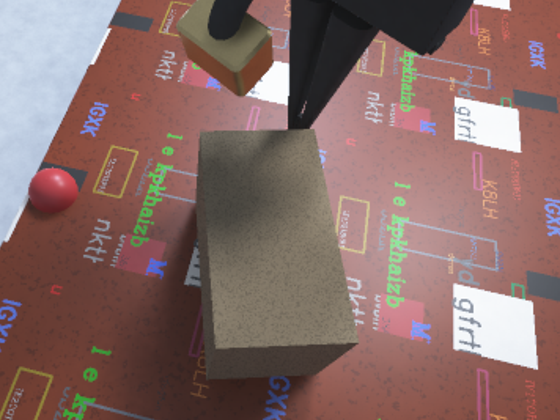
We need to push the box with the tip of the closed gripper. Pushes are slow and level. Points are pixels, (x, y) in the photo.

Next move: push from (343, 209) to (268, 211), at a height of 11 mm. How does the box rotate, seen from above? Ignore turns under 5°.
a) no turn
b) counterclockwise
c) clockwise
b
